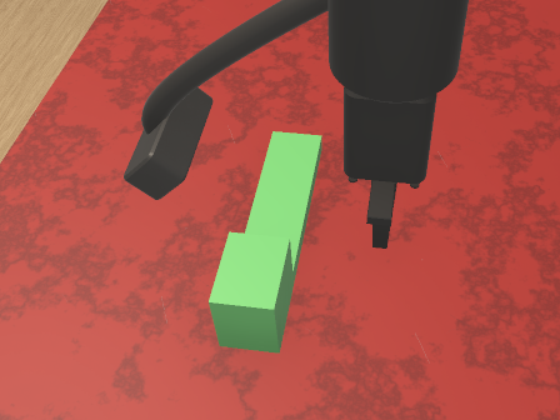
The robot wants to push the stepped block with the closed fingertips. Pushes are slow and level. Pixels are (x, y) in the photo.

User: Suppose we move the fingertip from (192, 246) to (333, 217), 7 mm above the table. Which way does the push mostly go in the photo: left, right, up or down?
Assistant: right

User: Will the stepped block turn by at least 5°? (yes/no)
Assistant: yes
